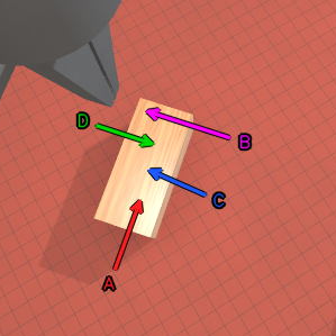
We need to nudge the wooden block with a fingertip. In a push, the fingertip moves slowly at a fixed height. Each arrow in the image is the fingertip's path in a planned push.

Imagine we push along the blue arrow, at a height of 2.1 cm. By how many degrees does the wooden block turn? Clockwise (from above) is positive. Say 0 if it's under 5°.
0
